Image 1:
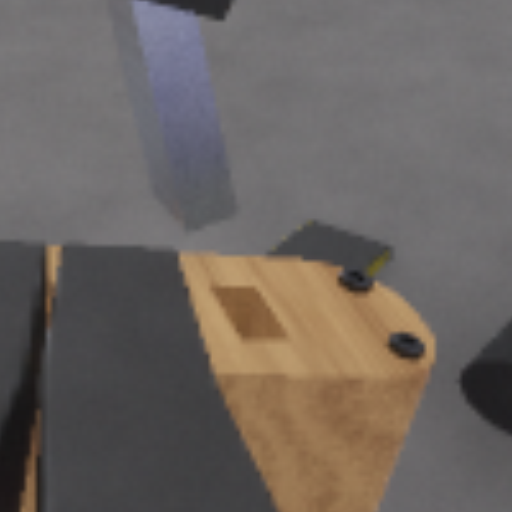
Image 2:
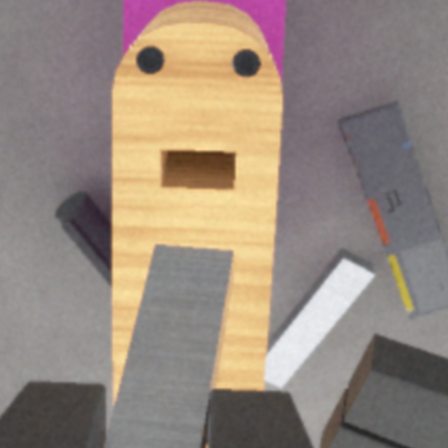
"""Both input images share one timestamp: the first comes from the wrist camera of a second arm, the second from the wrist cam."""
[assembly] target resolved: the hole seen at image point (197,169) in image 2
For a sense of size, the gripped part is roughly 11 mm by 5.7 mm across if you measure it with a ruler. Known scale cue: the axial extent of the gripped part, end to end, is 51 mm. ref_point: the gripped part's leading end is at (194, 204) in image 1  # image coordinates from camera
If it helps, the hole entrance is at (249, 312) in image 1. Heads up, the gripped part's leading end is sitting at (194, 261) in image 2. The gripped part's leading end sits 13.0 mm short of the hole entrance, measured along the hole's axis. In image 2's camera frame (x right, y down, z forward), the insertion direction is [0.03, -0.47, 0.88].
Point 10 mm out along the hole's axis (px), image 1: (273, 233)
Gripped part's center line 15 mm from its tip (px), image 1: (164, 70)
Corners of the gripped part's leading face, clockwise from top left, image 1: (152, 193), (202, 176), (238, 215), (185, 233)
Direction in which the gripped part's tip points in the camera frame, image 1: [0.23, 0.86, 0.46]
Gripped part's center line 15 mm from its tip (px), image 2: (178, 342)
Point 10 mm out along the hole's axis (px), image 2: (196, 187)
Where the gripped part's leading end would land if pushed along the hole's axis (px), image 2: (197, 232)
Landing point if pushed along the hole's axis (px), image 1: (166, 310)

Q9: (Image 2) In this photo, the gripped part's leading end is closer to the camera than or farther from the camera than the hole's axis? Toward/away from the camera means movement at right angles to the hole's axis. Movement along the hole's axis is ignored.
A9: Farther

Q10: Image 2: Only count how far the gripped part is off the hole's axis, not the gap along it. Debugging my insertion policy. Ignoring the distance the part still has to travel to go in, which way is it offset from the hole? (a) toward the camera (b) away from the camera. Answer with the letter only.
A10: b

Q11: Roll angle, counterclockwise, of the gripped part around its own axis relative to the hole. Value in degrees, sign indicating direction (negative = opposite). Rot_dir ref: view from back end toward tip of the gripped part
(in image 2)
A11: 1

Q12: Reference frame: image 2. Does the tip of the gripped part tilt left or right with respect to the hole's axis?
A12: Right

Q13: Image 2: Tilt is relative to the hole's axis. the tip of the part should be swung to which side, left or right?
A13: left

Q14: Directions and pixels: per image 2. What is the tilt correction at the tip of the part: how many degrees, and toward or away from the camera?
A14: 25° away from the camera
